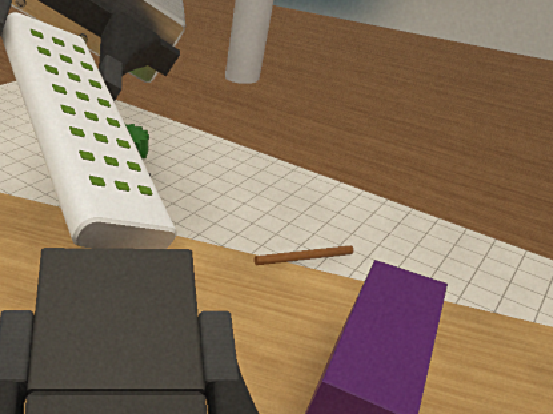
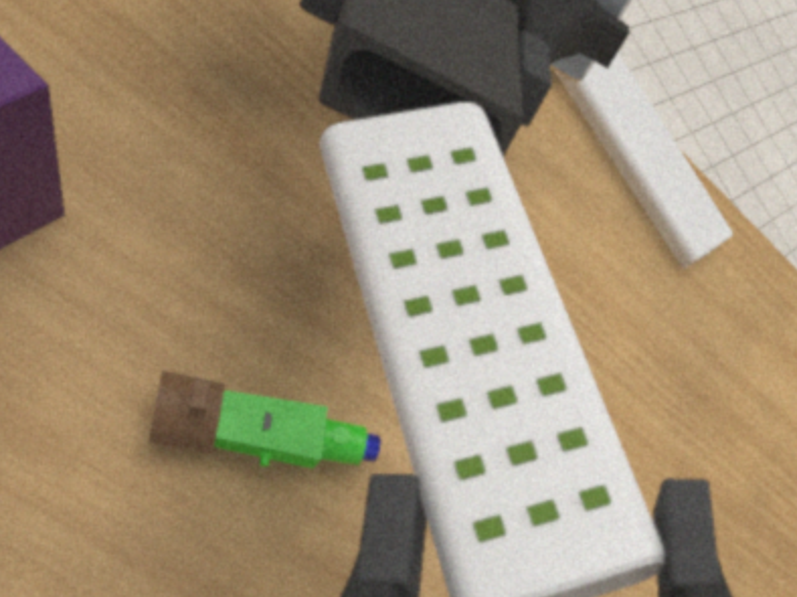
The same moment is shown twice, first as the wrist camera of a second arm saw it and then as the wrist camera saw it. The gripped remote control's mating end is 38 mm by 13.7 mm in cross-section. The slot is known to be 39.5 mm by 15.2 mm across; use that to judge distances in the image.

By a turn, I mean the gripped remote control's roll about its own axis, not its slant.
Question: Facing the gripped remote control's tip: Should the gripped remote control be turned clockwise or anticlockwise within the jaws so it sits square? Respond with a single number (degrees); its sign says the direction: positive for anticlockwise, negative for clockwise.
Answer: -1.6
